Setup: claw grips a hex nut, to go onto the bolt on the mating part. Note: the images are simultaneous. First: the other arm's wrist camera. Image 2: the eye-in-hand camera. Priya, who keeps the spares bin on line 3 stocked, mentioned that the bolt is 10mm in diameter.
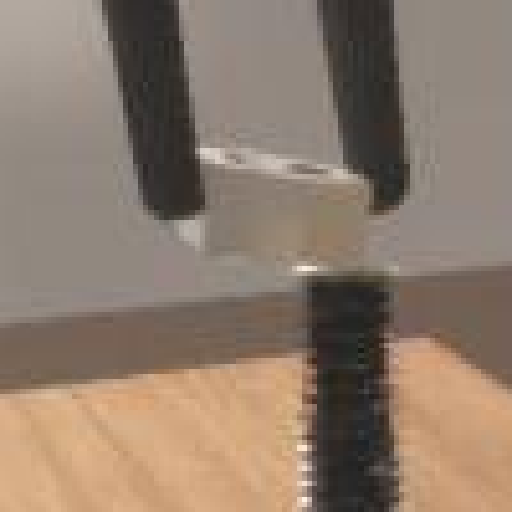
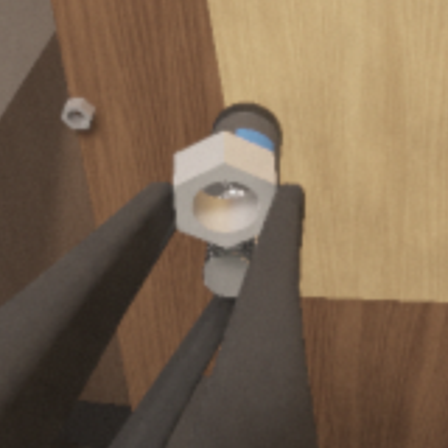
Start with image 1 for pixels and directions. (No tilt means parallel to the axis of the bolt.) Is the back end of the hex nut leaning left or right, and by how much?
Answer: Right, 8°
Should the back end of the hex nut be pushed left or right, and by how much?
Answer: Left, 8°
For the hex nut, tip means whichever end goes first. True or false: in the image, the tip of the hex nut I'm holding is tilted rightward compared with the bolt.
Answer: False
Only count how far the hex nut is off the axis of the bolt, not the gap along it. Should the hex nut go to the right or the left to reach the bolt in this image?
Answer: The right
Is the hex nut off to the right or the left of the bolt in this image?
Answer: The left
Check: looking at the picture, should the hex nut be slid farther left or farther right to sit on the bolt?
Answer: Farther right
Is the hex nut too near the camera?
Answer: No
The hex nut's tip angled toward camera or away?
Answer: away
